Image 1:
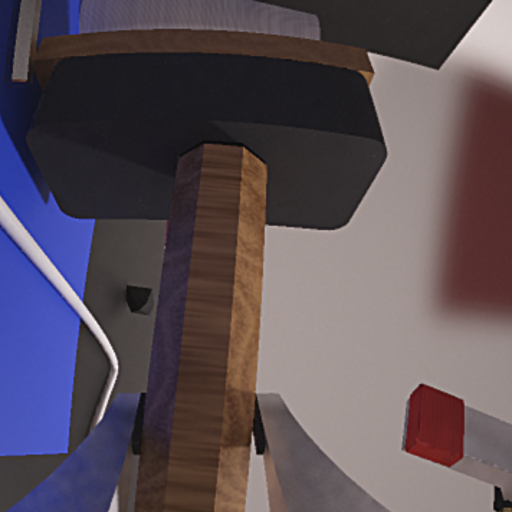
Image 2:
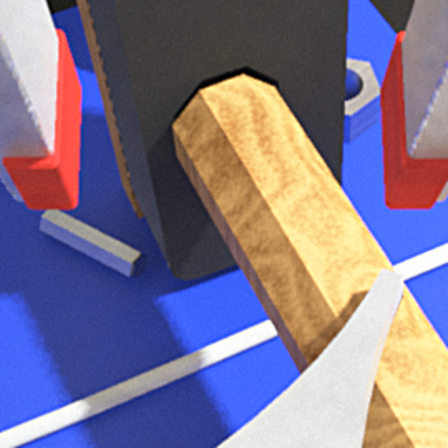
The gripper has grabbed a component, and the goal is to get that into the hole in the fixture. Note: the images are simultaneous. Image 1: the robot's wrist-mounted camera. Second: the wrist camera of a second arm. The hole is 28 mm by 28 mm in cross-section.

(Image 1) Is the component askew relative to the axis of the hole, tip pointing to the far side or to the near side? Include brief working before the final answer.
If it were straight, the component would be seen about 51° from end-on
It's seen about 53° from end-on
Its tail end leans 53 - 51 = 2° to the far side, so its tip points to the near side
=> Near side
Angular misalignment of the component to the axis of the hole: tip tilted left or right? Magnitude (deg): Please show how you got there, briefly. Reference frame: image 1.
Tip at [221, 172]
50 mm back along its center line: [208, 320]
If it were straight, that would be at [217, 318]
The difference has a component of 9.3 px left
At about 3.68 px/mm, that's 9.3 / 3.68 = 2.5 mm
Its tail end leans asin(2.5 / 50) = 3° that way, so its tip points right
=> Right, 3°
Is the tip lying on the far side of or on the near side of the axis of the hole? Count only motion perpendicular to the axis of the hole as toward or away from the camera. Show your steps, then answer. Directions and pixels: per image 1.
Image 1: tip at [221, 172], hole at [220, 169]
Image 2: tip at [225, 122], hole at [228, 115]
Let g be the gap along the axis, d the offset away from image 1's camera, and s the offset to the right in image 1
s ≈ 0.6 mm
In image 1 it looks 0.7 mm out along the axis: 0.77 g + 0.64 d = 0.7
In image 2 it looks -1.6 mm across the axis (right is positive): 0.97 d + 0.26 s = -1.6
Solving: g = 2.4 mm, d = -1.8 mm
=> Near side
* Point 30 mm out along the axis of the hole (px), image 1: [217, 248]
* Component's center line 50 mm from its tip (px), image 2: [316, 272]
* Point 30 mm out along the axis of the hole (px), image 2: [275, 198]
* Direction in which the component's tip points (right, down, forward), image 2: [-0.43, -0.78, 0.46]
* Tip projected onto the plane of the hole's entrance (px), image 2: [221, 116]
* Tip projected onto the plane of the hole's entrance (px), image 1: [222, 166]
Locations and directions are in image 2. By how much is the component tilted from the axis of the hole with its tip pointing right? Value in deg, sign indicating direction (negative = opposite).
-1
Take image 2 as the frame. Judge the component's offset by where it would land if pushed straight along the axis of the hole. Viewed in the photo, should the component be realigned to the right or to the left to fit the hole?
Right
